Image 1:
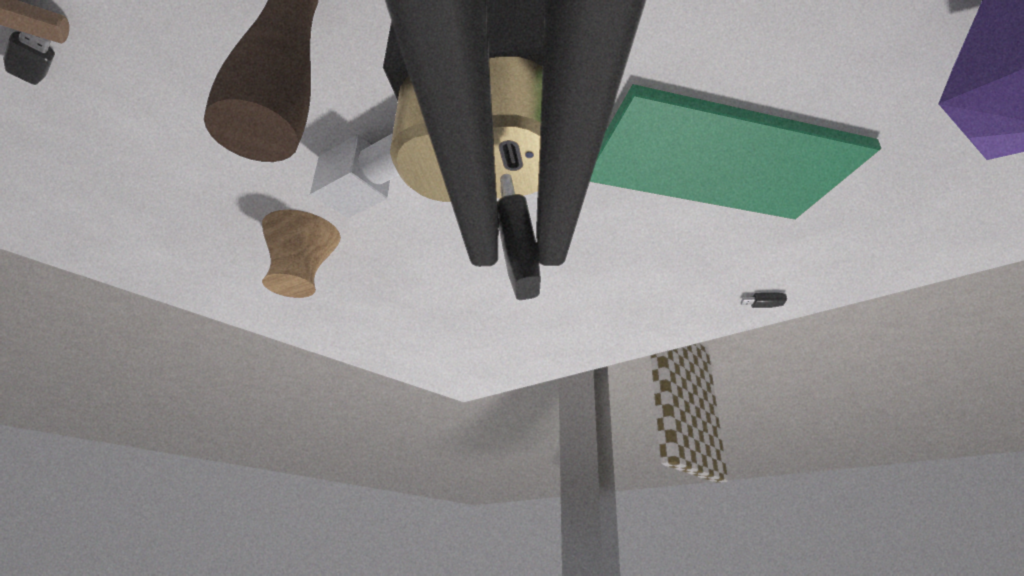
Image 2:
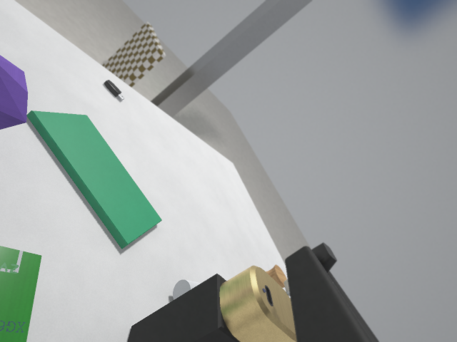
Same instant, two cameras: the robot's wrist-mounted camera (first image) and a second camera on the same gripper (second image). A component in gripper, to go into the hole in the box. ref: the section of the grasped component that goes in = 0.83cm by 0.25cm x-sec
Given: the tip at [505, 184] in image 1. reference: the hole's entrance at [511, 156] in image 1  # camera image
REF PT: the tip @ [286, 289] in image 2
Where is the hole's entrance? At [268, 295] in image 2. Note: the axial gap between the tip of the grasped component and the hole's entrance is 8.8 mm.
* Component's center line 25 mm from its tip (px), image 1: [527, 284]
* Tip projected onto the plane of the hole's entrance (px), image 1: [506, 153]
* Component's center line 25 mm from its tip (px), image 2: [328, 252]
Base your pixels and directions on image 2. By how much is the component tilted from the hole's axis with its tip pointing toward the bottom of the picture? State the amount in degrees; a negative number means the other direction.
10
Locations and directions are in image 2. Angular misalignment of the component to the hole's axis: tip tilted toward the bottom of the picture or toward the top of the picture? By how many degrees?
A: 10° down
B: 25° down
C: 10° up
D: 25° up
A
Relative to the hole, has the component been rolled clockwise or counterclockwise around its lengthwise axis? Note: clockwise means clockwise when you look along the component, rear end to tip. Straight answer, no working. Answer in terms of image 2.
Clockwise
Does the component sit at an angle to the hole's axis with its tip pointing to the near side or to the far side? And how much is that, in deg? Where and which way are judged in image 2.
Far side, 6°
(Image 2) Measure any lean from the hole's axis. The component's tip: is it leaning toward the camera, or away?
away
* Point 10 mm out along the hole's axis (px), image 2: [287, 285]
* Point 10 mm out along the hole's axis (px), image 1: [510, 191]
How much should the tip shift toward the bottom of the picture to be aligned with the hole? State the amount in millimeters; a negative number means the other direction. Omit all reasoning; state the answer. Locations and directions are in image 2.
-1.2
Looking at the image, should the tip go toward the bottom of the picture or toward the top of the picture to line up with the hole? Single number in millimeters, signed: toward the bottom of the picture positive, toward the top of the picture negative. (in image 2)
-1.2
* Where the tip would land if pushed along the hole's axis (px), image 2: [270, 298]
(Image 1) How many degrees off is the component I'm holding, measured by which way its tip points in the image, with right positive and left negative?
-11°
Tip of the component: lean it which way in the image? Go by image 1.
Right
